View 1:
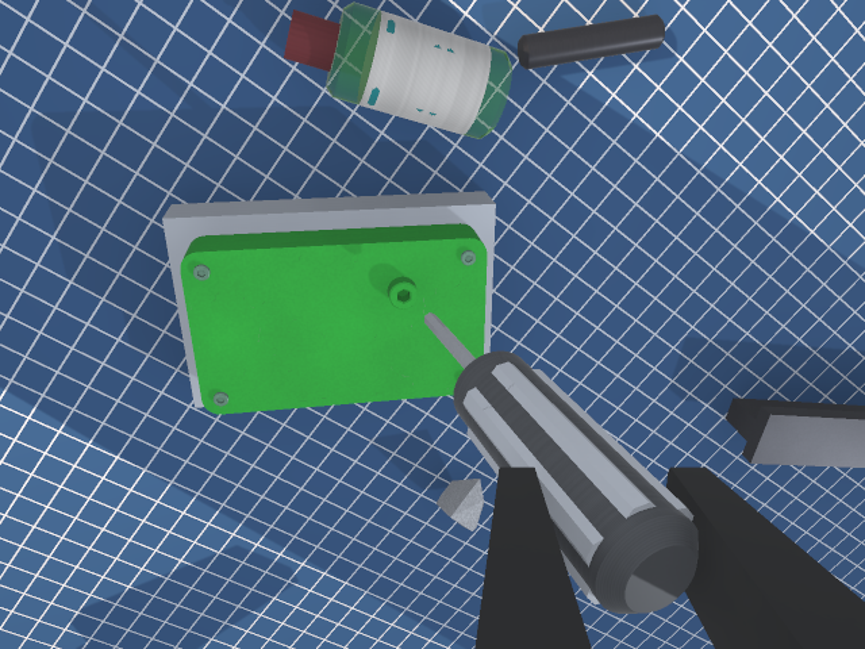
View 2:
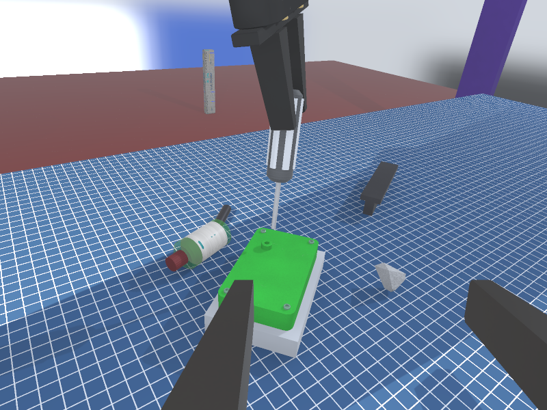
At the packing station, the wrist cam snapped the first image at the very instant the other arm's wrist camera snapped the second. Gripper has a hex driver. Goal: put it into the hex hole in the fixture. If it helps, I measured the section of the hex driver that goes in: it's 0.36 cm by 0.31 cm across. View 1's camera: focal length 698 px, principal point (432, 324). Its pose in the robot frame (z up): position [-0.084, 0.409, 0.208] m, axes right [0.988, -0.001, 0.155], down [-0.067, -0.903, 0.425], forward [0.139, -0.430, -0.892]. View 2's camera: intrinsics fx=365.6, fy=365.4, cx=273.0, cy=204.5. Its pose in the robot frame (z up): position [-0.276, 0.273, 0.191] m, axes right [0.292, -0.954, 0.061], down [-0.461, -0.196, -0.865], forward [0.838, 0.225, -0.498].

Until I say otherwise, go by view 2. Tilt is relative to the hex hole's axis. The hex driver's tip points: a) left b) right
a
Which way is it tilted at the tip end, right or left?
left
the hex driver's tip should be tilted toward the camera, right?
no
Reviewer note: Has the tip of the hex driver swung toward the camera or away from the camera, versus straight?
The tip has swung 11° toward the camera.
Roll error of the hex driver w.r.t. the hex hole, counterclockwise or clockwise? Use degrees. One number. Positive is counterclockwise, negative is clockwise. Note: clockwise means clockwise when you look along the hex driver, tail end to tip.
0
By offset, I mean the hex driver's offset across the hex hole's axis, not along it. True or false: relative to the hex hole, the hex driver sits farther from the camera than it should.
True
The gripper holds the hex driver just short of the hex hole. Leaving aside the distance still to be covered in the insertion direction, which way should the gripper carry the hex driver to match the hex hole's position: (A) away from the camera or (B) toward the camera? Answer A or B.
B
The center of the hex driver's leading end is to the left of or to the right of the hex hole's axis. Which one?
right
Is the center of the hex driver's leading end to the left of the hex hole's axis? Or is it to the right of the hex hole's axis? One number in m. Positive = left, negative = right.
-0.004
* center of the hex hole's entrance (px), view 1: (403, 296)
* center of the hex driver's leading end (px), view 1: (429, 318)
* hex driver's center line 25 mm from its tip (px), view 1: (465, 359)
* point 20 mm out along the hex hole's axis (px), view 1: (413, 327)
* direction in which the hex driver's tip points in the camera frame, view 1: [-0.35, -0.39, 0.85]
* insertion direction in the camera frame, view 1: [-0.15, -0.42, 0.89]
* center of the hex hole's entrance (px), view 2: (266, 242)
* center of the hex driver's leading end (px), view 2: (273, 228)
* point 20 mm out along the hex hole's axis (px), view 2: (268, 219)
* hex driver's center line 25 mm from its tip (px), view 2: (277, 196)
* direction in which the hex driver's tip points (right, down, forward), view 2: [-0.11, 0.94, 0.32]
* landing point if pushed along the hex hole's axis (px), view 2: (272, 239)
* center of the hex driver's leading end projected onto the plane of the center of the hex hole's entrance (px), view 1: (424, 303)
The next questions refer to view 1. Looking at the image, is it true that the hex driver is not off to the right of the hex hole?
No
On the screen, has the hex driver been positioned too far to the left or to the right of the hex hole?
It has been positioned too far to the right.
